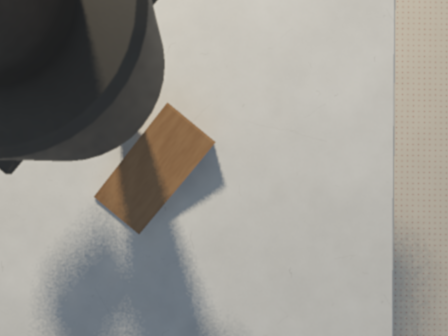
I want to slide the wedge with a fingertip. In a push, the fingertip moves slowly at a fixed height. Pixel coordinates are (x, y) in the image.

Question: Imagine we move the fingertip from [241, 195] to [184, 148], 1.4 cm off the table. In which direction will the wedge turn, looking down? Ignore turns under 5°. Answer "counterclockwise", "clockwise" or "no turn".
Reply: counterclockwise
